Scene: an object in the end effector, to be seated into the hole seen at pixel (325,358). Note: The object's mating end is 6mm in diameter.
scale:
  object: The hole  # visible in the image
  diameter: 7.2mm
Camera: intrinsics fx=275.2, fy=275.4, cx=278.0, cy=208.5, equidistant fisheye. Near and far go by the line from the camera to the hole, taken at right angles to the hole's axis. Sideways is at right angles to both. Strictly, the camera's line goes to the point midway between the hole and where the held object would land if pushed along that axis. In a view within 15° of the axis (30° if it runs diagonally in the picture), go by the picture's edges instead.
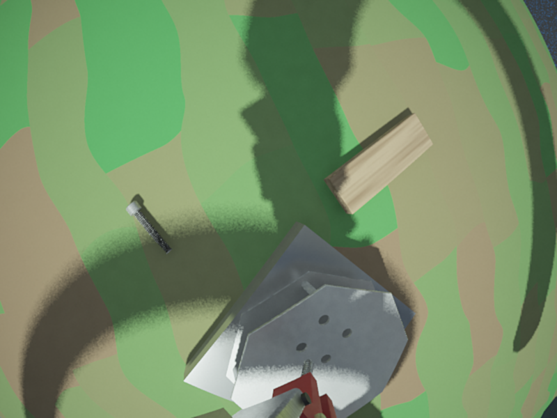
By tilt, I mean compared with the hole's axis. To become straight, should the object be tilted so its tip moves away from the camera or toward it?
It should be tilted so its tip moves toward the camera.

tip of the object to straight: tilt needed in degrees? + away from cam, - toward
-19°

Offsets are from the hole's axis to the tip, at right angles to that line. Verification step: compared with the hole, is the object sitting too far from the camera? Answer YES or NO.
NO

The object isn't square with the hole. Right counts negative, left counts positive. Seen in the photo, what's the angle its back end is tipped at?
19°

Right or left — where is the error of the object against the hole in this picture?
Left

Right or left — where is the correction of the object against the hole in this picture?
Right

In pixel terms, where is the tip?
(308, 363)

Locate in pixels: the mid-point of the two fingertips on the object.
(303, 395)

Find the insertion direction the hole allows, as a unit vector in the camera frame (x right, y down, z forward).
[-0.27, -0.11, 0.96]

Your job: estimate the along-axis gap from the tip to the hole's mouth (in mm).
10.0

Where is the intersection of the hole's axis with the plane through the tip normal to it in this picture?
(332, 367)

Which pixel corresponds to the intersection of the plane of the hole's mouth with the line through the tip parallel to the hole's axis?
(302, 353)
